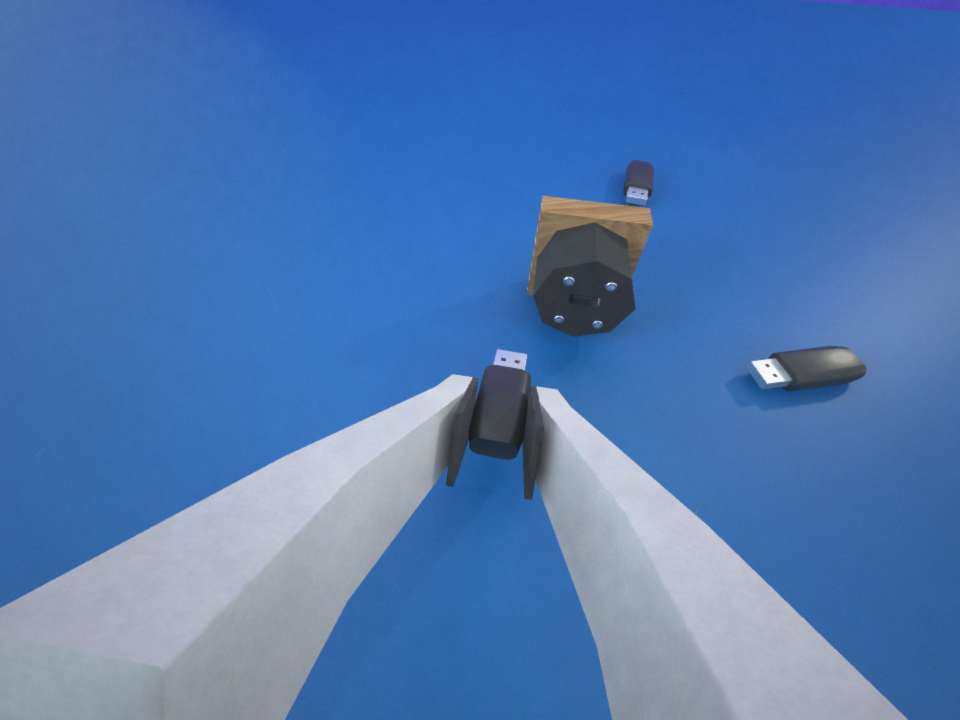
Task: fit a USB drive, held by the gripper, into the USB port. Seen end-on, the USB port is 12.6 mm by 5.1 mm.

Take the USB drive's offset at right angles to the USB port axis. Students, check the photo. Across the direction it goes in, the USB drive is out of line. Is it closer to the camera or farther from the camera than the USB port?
Farther
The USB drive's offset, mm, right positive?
-28 mm
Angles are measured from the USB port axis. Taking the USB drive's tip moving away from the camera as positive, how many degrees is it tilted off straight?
10°
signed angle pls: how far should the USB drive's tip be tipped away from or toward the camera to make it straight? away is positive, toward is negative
-10°
